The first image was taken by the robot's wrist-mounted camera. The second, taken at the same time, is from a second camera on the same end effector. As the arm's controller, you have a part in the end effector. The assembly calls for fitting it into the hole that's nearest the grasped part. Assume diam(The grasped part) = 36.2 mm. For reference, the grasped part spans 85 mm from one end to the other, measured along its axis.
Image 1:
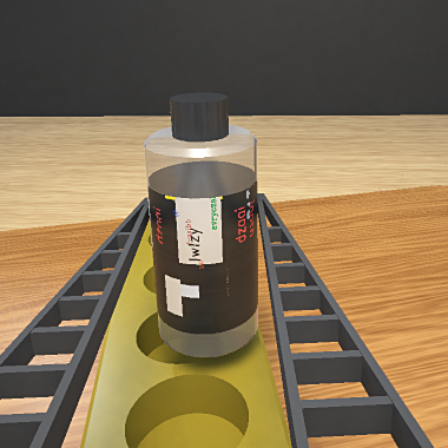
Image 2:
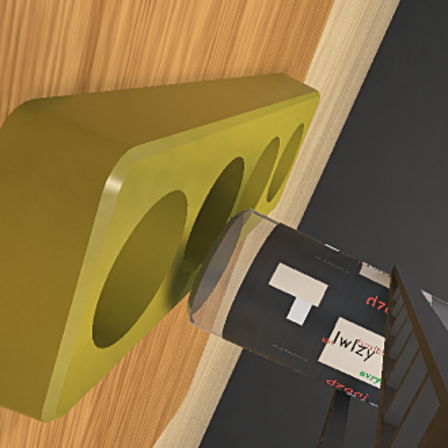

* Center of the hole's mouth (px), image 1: [184, 330]
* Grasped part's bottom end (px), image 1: [209, 327]
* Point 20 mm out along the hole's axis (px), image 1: [181, 285]
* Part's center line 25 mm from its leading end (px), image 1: [206, 267]
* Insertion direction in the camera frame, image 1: [0.02, 0.96, 0.29]
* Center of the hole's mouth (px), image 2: [215, 216]
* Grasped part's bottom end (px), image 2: [216, 263]
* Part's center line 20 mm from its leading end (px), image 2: [282, 294]
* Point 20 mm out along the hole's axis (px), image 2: [280, 245]
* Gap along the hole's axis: 7 mm
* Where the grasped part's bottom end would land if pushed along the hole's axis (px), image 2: [193, 253]
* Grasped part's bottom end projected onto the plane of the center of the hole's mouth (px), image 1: [210, 343]

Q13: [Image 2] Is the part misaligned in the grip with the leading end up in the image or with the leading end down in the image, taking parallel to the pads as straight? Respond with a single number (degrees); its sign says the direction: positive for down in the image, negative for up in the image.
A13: -1

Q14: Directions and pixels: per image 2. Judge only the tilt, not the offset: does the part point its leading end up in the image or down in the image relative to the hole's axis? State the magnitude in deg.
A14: 1° up

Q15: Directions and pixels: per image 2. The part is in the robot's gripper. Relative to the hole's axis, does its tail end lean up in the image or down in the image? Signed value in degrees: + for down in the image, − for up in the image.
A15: 1

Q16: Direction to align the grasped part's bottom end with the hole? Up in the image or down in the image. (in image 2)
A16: Up

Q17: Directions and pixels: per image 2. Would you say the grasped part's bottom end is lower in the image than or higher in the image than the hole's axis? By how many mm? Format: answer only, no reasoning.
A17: 12 mm lower

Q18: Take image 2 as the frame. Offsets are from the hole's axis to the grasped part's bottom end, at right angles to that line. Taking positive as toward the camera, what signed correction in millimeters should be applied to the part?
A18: -4 mm

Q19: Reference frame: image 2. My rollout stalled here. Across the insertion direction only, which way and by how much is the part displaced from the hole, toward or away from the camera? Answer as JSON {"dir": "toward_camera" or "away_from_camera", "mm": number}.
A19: {"dir": "toward_camera", "mm": 4}
